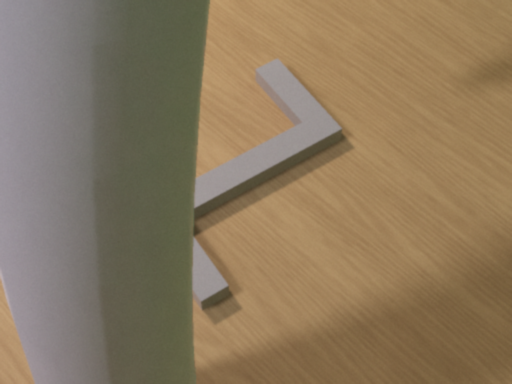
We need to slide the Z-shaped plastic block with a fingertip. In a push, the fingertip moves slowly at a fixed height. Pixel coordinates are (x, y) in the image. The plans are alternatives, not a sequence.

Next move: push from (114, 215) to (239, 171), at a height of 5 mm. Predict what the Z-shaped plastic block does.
It slides, and turns counterclockwise by about 10° (seen from above).

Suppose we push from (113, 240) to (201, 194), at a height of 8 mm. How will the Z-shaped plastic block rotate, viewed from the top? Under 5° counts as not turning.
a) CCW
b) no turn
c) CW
b

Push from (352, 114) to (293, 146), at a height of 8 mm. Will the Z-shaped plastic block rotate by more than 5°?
No

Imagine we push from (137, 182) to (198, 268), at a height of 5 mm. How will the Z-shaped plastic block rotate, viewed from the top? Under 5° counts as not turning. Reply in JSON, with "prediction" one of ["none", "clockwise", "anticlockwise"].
{"prediction": "anticlockwise"}

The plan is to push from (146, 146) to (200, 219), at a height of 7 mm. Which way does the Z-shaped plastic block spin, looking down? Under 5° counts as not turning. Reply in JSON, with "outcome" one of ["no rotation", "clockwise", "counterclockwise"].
{"outcome": "counterclockwise"}

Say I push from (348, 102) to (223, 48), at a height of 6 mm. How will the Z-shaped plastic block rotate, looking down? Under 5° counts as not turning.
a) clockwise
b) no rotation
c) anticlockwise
c
